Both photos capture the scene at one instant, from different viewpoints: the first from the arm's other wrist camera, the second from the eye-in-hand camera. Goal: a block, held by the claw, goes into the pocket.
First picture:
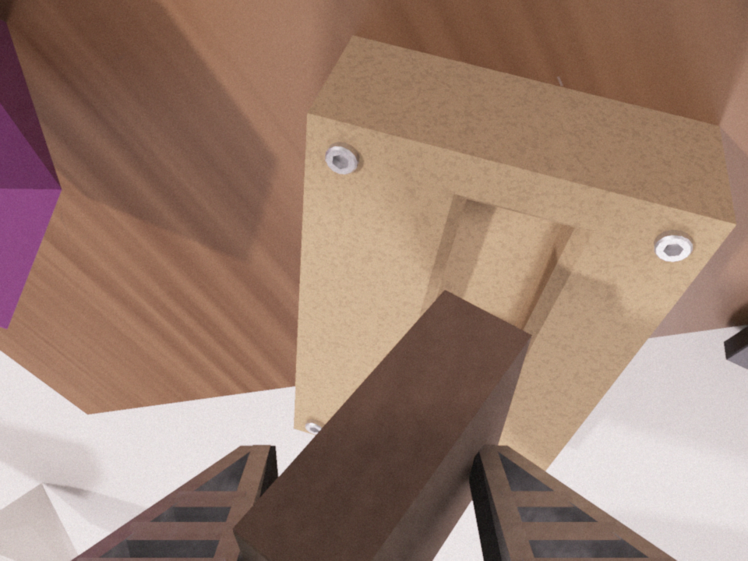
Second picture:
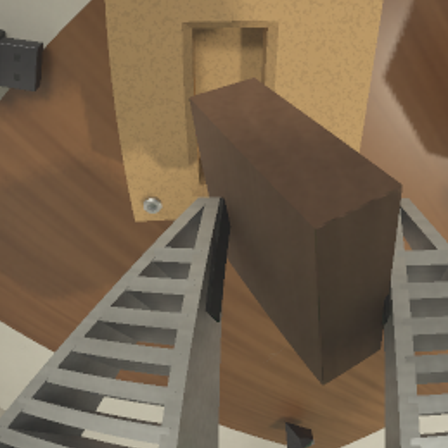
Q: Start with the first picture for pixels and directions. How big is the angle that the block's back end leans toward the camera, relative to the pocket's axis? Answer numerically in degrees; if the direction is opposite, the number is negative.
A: 1

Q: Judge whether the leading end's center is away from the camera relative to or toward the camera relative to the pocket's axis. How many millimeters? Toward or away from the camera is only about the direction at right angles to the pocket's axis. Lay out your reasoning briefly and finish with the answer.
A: The first picture: leading end at (470, 391), pocket at (484, 307)
The second picture: leading end at (234, 172), pocket at (229, 116)
Let g be the gap along the axis, d the offset away from the first picture's camera, and s the offset to the right in the first picture
s ≈ 0.3 mm
In the first picture it looks 12.1 mm out along the axis: 0.76 g + 0.65 d = 12.1
In the second picture it looks 10.6 mm out along the axis: 0.45 g - 0.89 d + 0.05 s = 10.6
Solving: g = 18.2 mm, d = -2.7 mm
Final answer: 2.7 mm toward

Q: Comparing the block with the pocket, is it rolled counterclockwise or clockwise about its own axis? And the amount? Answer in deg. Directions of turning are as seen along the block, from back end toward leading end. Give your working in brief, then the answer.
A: Across its leading end, its midline runs from (434, 370) to (508, 413)
Matched to the pocket, that would run from (434, 368) to (507, 416)
So it's rolled about 7° counterclockwise
Final answer: 7° counterclockwise

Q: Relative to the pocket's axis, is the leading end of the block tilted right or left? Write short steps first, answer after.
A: Leading end at (470, 391)
20 mm back along its center line: (389, 501)
If it were straight, that would be at (444, 528)
The difference has a component of 59.9 px left
At about 8.18 px/mm, that's 59.9 / 8.18 = 7.3 mm
Its back end leans asin(7.3 / 20) = 21° that way, so its leading end points right
Final answer: right

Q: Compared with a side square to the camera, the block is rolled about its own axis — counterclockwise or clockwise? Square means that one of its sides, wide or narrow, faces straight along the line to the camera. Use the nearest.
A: counterclockwise

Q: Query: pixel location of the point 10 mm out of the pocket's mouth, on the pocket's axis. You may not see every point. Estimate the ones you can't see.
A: (475, 356)

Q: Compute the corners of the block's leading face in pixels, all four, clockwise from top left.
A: (445, 288), (532, 334), (489, 473), (425, 432)

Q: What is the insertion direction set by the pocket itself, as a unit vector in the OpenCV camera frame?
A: [0.25, -0.72, 0.65]

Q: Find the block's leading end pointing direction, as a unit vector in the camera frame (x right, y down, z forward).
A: [0.59, -0.59, 0.55]

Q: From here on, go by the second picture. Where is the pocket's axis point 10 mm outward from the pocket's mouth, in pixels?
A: (231, 138)

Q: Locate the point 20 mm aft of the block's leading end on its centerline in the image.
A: (288, 232)

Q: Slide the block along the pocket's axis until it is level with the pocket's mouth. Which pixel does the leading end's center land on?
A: (230, 126)

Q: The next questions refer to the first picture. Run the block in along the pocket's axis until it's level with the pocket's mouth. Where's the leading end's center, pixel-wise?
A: (487, 297)

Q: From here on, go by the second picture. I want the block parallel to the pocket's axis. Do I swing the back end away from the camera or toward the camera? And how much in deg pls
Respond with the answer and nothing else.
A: 0°
